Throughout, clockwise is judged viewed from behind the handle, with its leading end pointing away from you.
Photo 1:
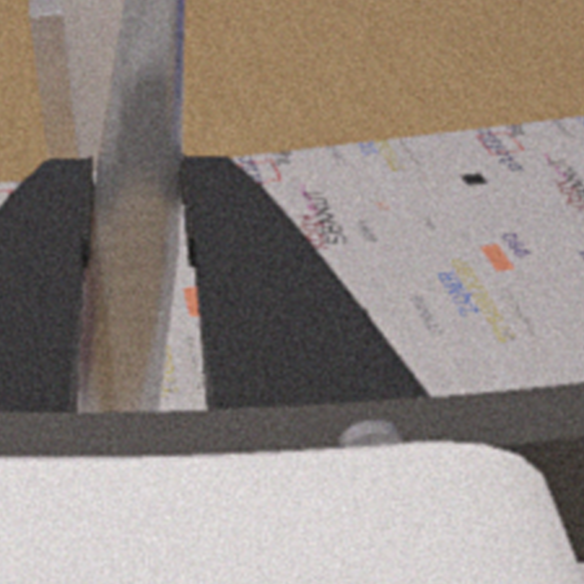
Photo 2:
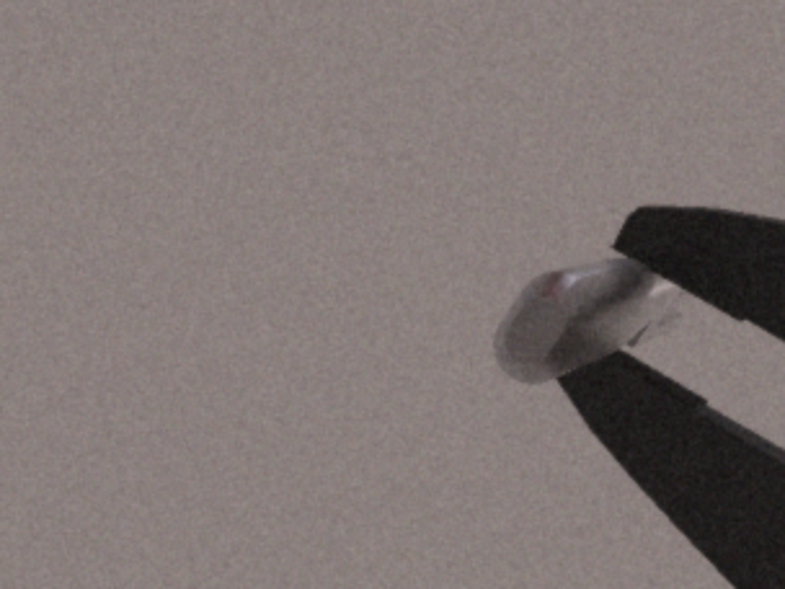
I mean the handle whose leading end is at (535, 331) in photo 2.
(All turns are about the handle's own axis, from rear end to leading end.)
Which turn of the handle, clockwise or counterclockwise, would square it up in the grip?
Clockwise

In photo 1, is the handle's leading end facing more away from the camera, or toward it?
Away

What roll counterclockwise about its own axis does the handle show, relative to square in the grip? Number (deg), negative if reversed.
6
